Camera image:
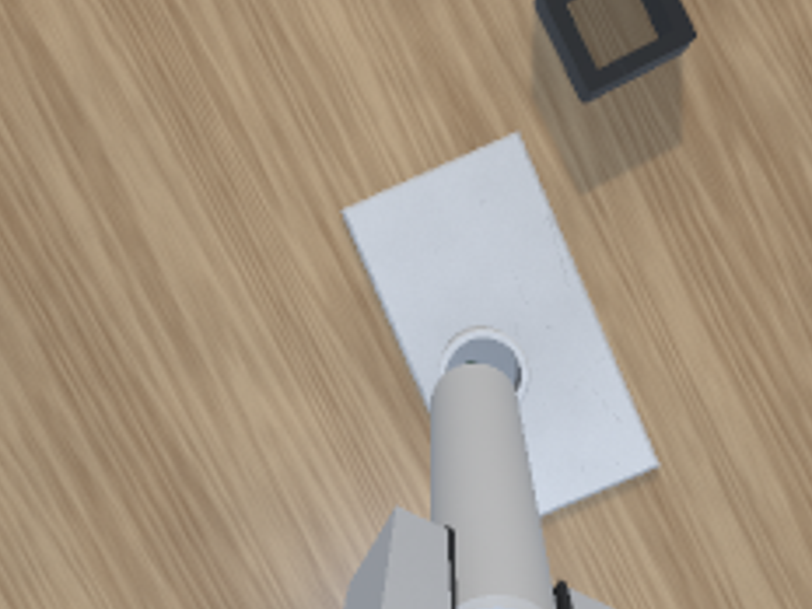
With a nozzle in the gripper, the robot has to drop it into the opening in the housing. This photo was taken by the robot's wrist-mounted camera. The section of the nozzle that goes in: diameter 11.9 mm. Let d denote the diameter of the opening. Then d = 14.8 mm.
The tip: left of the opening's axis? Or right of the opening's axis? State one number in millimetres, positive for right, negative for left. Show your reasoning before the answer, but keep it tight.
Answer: Tip at (470, 366), opening at (483, 375)
Gap along the axis ≈ 8.7 mm
Pushed straight in, it lands at (470, 363)
Its miss has a component of 13.3 px left
Scale that way ≈ 5.12 px/mm
Offset = 13.3 / 5.12 = 2.6 mm
Final answer: -2.6
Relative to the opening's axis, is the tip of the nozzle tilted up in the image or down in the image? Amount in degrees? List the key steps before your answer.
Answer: Tip at (470, 366)
50 mm back along its center line: (481, 491)
If it were straight, that would be at (474, 385)
The difference has a component of 108.2 px down in the image
At about 6.96 px/mm, that's 108.2 / 6.96 = 15.5 mm
Its tail end leans asin(15.5 / 50) = 18° that way, so its tip points up in the image
Final answer: up, 18°
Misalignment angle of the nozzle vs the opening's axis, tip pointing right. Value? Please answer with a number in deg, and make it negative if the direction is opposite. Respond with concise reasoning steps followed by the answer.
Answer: Tip at (470, 366)
50 mm back along its center line: (481, 491)
If it were straight, that would be at (474, 385)
The difference has a component of 8.6 px right
At about 7.01 px/mm, that's 8.6 / 7.01 = 1.2 mm
Its tail end leans asin(1.2 / 50) = 1° that way, so its tip points left
Final answer: -1
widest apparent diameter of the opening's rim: 75 px
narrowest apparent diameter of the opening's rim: 74 px
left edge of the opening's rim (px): (446, 375)
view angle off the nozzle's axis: 21°
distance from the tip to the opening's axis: 3.5 mm
